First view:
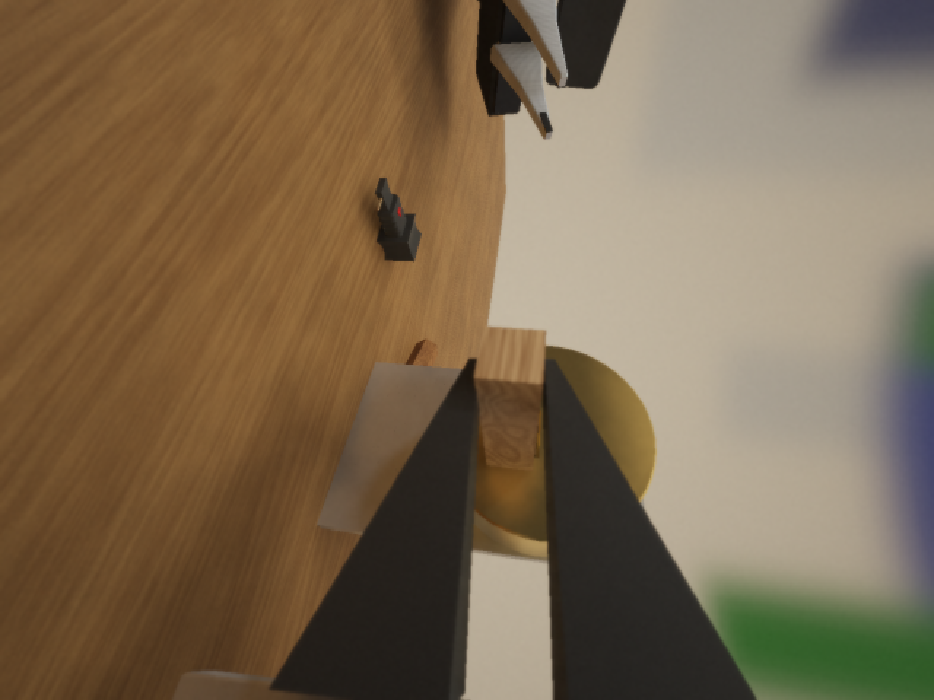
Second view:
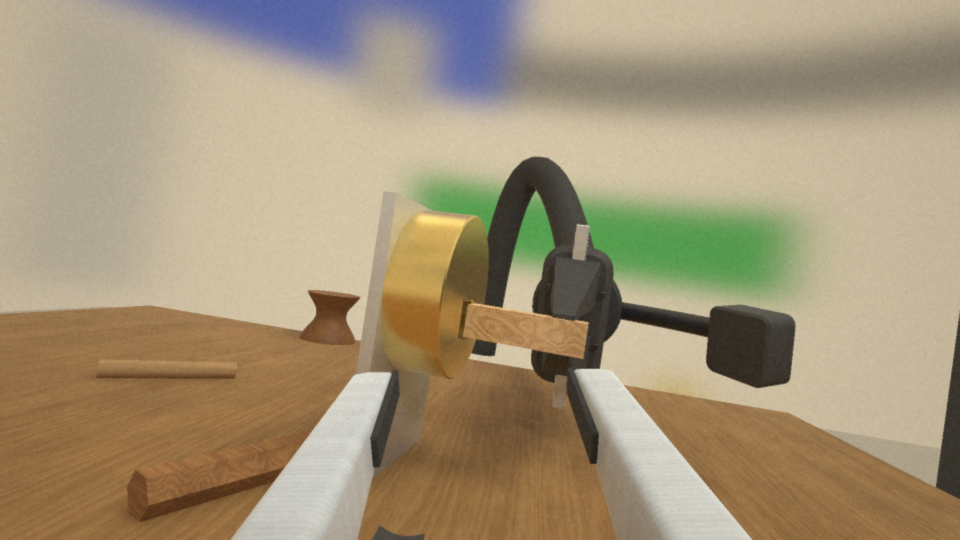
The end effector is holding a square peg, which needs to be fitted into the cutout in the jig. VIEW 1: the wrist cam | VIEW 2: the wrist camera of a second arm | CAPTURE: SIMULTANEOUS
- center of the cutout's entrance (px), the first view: (513, 430)
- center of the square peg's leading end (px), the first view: (511, 446)
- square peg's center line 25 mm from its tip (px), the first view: (511, 416)
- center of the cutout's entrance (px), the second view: (465, 319)
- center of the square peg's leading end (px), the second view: (469, 319)
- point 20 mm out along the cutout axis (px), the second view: (503, 326)
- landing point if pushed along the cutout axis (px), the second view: (469, 319)
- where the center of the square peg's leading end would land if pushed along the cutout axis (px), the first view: (511, 446)
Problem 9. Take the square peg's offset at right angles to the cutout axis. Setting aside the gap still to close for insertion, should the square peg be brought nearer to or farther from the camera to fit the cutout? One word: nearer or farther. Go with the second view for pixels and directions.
nearer
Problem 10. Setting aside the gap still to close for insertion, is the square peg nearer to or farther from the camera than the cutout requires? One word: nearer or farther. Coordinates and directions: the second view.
farther
